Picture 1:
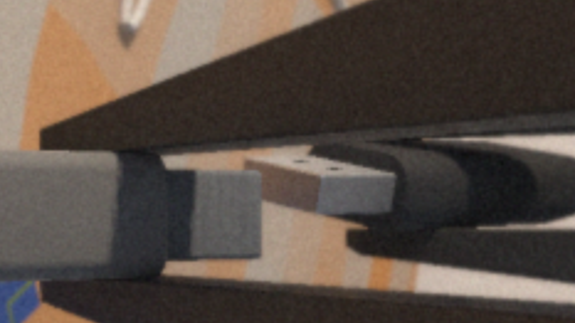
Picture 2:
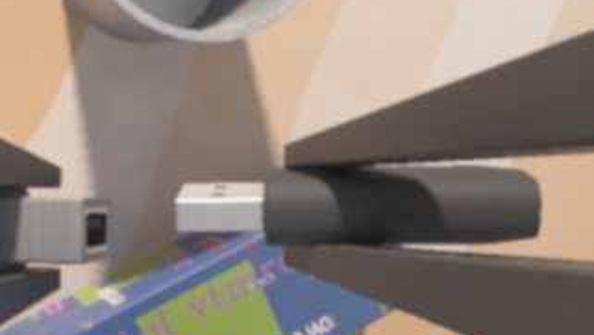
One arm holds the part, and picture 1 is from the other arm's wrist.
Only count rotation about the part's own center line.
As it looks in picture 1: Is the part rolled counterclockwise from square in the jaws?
No

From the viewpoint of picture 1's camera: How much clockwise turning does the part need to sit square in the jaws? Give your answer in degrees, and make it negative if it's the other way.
-12

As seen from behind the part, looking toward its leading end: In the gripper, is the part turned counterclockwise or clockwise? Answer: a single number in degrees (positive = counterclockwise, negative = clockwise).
12
